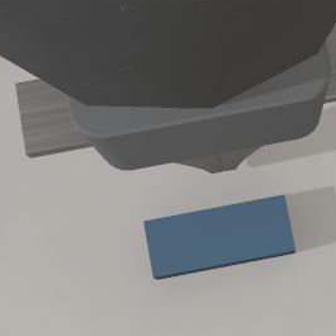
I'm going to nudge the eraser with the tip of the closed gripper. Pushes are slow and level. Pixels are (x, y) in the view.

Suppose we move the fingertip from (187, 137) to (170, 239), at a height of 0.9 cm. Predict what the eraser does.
It slides, and turns counterclockwise by about 25° (seen from above).

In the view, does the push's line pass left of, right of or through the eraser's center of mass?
Left of it

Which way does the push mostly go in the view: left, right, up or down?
down
